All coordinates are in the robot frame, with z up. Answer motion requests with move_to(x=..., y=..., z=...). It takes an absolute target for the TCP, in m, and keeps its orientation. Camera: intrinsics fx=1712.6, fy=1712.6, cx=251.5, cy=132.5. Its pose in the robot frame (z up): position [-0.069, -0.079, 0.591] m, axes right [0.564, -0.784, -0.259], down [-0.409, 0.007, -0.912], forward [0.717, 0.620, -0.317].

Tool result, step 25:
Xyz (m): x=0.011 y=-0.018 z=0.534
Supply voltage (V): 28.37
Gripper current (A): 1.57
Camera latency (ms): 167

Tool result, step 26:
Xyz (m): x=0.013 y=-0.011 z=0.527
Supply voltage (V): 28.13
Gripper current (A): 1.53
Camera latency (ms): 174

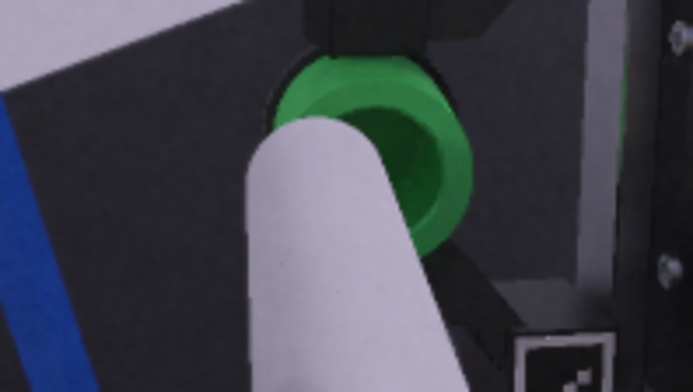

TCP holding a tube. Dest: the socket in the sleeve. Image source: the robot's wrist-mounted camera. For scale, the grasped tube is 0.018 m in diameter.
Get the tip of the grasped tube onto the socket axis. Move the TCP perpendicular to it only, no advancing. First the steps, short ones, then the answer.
Now at x=0.013 y=-0.011 z=0.527
Move by x=0.005 y=-0.006 z=-0.004
x: 0.013 + 0.005 = 0.018
y: -0.011 - 0.006 = -0.017
z: 0.527 - 0.004 = 0.523
So: move_to(x=0.018, y=-0.017, z=0.523)
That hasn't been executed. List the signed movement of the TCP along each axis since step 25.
x=0.002 y=0.007 z=-0.007
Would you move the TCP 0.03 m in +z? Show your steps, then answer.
Now at x=0.013 y=-0.011 z=0.527
Move by x=0.000 y=0.000 z=0.030
x: 0.013 + 0.000 = 0.013
y: -0.011 + 0.000 = -0.011
z: 0.527 + 0.030 = 0.557
So: move_to(x=0.013, y=-0.011, z=0.557)
